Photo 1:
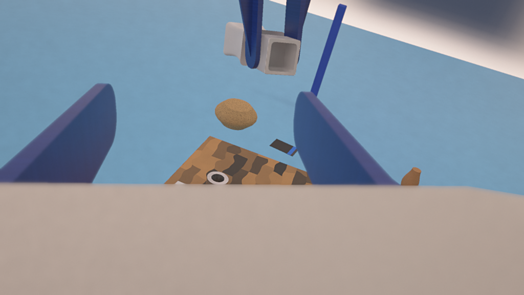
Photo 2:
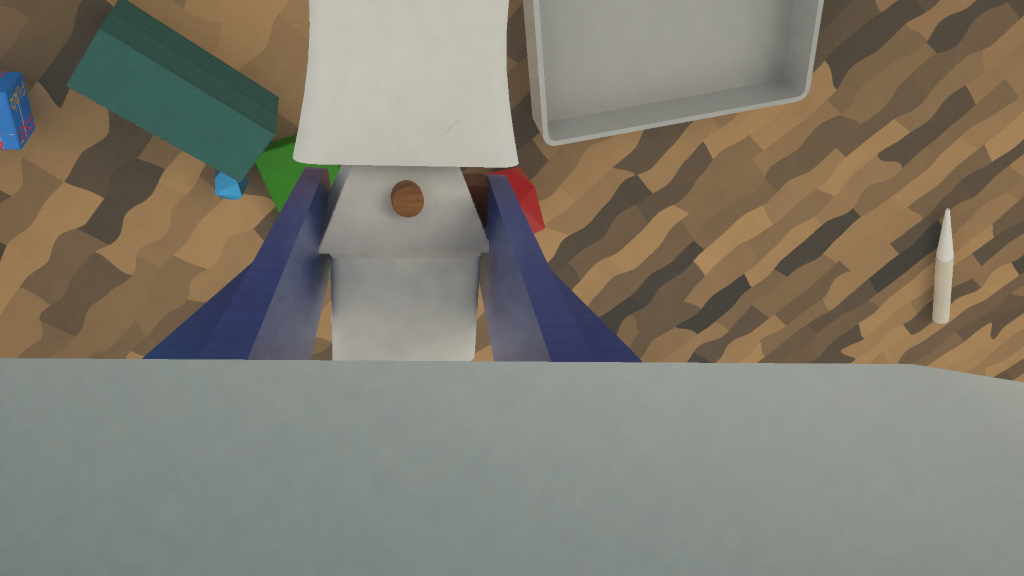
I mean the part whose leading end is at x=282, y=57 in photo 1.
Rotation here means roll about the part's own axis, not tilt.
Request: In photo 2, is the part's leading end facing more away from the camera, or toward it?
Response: away
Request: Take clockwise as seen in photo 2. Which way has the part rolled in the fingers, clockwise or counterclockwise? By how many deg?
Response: 5.0° counterclockwise
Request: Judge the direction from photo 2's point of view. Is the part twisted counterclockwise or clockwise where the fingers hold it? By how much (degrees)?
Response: 5.0° counterclockwise
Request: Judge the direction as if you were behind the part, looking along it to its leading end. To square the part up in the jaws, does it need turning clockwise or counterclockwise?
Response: clockwise
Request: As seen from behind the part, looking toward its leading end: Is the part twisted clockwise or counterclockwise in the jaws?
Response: counterclockwise
